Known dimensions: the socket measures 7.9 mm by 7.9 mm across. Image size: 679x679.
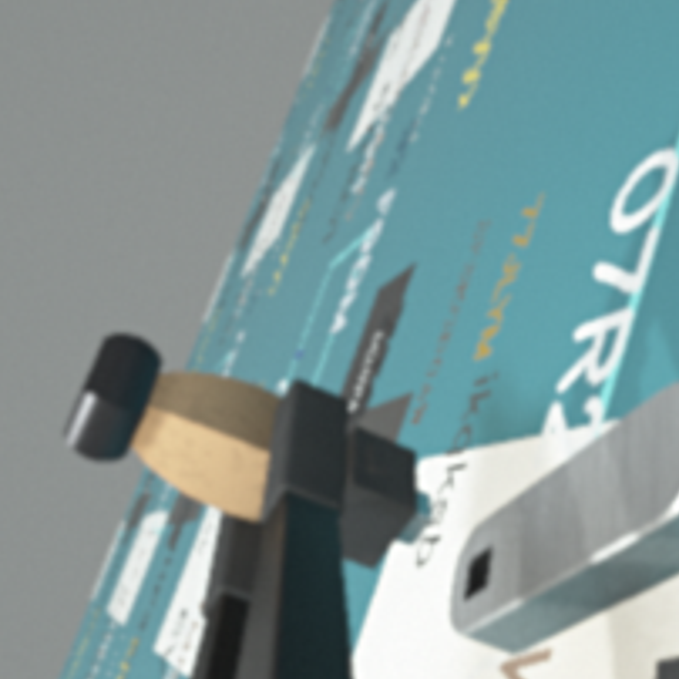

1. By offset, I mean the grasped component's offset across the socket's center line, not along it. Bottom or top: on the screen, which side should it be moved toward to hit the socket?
bottom
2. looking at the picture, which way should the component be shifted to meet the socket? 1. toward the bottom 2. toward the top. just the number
1
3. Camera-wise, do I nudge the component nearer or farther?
nearer
